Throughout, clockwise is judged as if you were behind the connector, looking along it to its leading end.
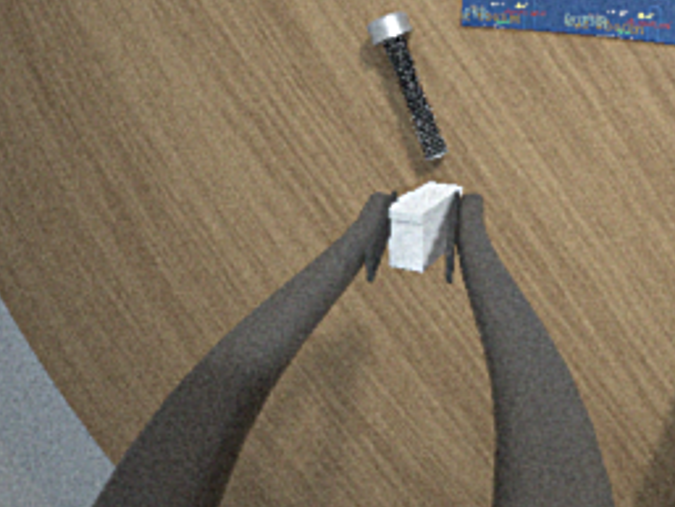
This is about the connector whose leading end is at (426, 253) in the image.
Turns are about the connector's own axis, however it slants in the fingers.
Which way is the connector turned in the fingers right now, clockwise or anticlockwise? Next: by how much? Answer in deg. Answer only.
clockwise, 21°
